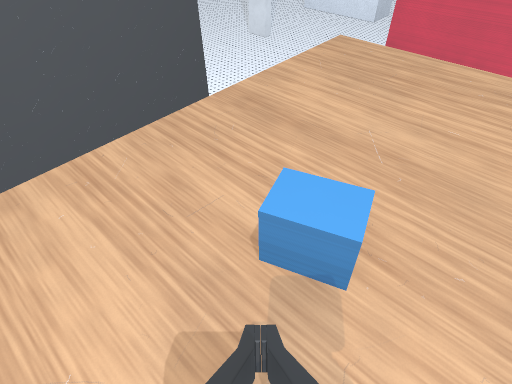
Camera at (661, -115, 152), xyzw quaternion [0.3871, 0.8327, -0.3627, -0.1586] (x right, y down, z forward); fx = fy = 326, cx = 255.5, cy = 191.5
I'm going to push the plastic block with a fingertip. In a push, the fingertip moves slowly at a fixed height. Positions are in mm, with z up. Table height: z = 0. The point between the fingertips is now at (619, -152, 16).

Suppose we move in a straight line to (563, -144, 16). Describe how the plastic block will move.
It slides, and turns counterclockwise by about 20° (seen from above).
